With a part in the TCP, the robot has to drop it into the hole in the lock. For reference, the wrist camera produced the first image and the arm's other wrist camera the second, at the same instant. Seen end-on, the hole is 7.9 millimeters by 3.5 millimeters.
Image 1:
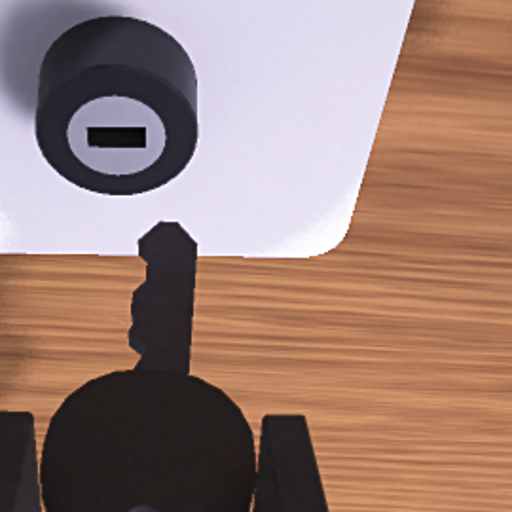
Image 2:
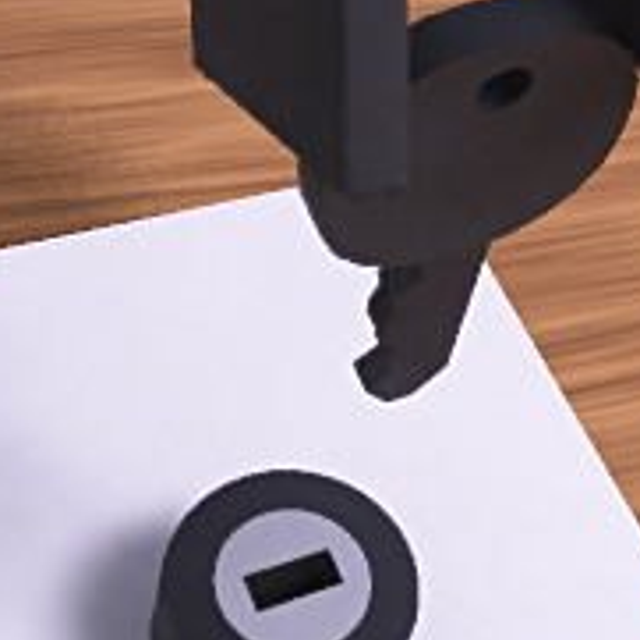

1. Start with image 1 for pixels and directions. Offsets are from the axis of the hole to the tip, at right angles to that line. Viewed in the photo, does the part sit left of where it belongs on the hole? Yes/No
No

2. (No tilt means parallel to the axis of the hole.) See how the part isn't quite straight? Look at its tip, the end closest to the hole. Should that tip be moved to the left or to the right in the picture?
Left

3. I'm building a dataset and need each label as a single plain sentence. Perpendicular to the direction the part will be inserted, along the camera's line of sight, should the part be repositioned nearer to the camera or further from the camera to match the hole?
It should be repositioned further from the camera.

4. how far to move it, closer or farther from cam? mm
farther, 4 mm

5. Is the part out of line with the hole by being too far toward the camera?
Yes

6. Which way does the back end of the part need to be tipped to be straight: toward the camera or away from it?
The back end needs to be tipped toward the camera.

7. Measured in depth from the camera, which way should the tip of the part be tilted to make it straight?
Away from the camera

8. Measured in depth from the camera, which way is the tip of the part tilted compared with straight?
Toward the camera
